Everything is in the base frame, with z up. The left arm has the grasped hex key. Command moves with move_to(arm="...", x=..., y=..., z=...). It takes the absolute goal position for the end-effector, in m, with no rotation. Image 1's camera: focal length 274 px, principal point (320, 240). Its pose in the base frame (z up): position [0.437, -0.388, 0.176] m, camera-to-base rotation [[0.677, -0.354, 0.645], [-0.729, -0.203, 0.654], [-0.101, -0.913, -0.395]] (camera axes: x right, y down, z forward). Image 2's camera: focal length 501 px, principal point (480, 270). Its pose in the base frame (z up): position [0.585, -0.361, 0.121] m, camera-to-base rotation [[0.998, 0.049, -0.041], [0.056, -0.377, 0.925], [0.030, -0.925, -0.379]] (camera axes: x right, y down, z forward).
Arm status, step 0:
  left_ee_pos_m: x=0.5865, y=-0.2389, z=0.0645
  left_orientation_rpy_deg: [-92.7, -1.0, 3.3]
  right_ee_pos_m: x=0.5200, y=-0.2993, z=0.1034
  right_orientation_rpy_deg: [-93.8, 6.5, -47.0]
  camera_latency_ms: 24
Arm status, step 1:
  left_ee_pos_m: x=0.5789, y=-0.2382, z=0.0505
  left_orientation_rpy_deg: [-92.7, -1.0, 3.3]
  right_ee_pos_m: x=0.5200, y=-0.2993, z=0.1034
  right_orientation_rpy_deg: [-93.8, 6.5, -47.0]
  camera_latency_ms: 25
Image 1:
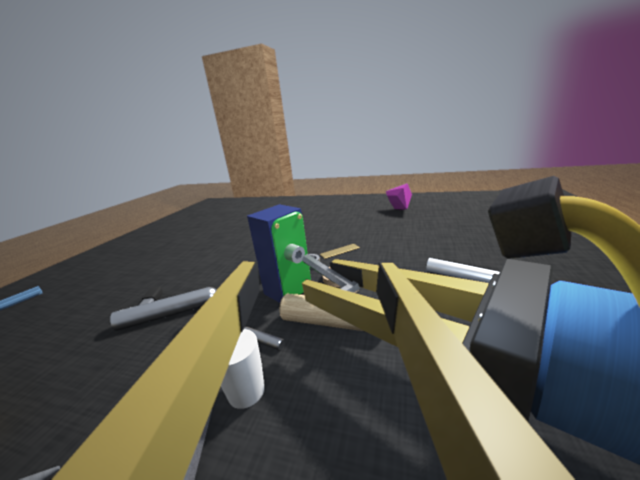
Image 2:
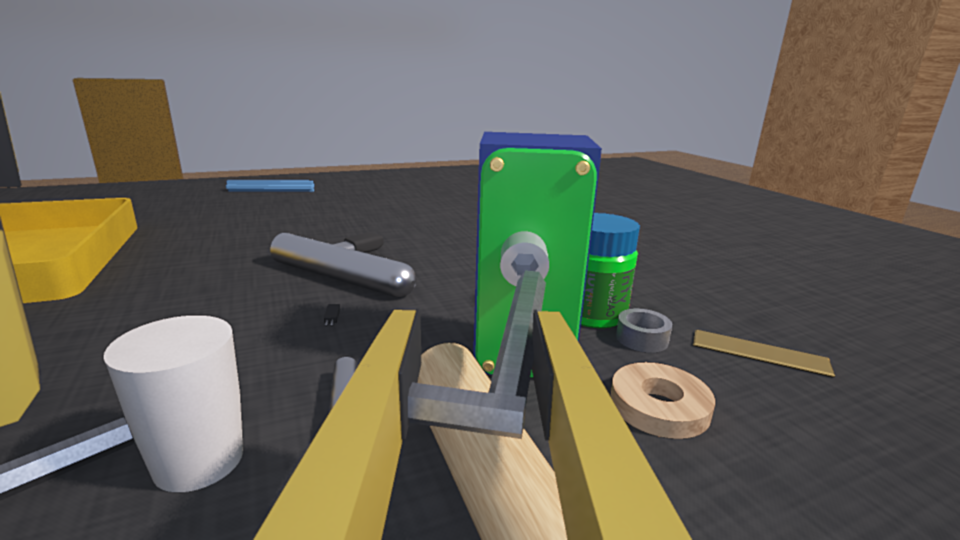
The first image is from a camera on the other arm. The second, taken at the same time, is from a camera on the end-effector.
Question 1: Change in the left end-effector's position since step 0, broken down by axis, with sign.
x=-0.0076, y=0.0007, z=-0.0140
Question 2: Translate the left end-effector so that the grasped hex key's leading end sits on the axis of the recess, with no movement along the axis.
move_to(arm="left", x=0.5765, y=-0.2382, z=0.0534)
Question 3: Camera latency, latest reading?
25 ms
